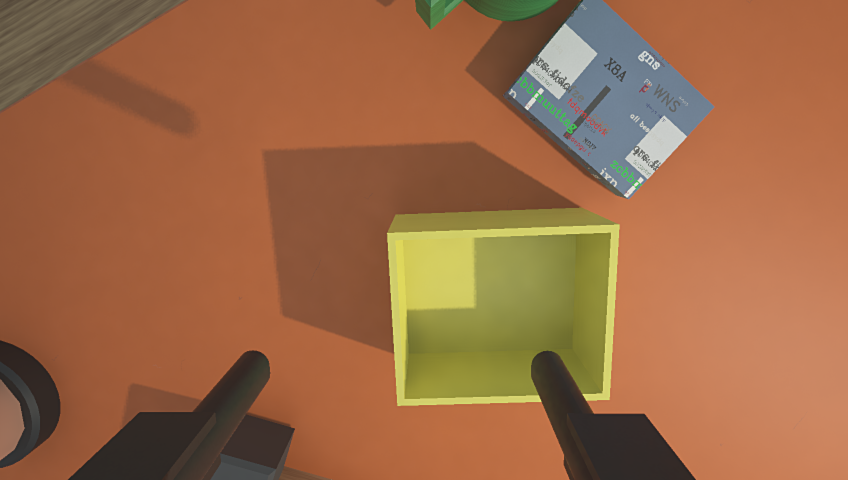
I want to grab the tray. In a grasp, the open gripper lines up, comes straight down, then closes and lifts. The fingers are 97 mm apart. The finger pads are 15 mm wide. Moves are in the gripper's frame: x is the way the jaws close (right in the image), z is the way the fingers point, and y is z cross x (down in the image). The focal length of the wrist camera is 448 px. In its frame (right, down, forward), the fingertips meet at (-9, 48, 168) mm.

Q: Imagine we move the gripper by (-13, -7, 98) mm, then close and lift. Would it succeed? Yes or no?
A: Yes

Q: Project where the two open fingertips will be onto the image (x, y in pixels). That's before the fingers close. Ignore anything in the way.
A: (305, 272) and (471, 272)

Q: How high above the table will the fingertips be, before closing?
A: 29 mm

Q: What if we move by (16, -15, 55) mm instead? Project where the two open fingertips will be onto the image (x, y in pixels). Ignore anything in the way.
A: (340, 282) and (540, 282)

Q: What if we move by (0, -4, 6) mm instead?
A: (275, 350) and (527, 350)
